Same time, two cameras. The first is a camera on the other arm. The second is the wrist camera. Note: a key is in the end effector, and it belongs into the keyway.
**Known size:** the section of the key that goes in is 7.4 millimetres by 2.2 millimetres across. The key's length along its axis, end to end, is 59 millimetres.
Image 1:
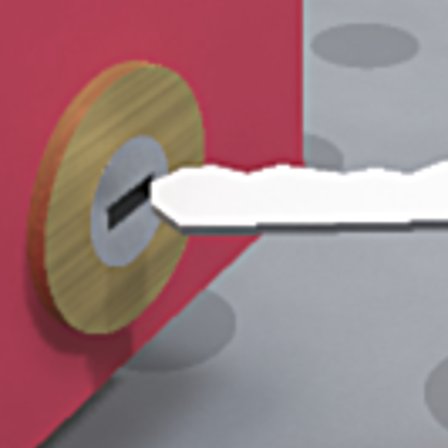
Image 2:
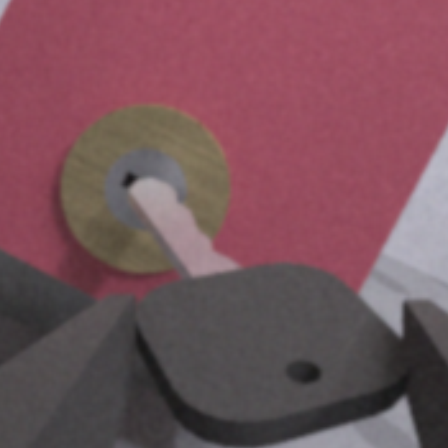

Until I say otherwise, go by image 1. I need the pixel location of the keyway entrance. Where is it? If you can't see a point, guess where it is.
(130, 201)

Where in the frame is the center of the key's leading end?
(153, 198)

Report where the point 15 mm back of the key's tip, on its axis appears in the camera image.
(306, 195)

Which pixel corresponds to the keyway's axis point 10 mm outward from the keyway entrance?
(215, 227)

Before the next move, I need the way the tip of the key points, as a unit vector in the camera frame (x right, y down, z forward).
[-1.00, 0.02, -0.02]

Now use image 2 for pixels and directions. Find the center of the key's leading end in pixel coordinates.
(145, 185)

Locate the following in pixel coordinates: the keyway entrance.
(145, 189)

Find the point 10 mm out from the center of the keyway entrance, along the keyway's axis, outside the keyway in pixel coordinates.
(136, 203)

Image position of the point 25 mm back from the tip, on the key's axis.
(203, 259)

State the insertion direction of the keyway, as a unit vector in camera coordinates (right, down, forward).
[0.00, -0.02, 1.00]

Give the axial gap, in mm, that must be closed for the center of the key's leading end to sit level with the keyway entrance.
3 mm

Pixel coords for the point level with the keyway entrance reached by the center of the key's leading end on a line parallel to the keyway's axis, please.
(148, 181)

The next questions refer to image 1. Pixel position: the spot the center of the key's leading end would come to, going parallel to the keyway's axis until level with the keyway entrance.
(128, 191)

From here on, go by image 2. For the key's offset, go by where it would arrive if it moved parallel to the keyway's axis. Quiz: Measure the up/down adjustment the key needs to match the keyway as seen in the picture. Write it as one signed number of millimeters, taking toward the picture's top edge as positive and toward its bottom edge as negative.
-1 mm

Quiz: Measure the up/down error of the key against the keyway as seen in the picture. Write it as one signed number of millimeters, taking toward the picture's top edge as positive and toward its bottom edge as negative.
+1 mm

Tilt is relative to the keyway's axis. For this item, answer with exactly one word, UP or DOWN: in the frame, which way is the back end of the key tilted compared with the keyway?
DOWN

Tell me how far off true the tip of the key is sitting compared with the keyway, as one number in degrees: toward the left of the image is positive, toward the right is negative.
26°

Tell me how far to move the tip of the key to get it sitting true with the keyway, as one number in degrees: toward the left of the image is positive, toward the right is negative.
-26°

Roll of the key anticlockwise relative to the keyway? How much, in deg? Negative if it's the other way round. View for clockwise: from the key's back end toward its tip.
27

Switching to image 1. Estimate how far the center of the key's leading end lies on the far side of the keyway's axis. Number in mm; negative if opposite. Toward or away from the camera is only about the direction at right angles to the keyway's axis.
-1

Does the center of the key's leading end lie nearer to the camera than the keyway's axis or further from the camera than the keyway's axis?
Nearer
